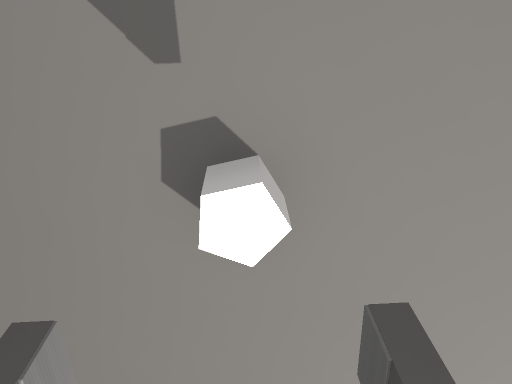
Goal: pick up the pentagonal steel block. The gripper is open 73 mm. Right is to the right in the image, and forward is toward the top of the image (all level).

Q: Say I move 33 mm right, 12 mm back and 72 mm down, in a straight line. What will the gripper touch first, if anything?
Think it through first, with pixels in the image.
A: Path of the gripper's tip: (215, 348) to (301, 237)
Height above the table: 112 mm to 40 mm
Nothing is in the way.
Answer: Nothing
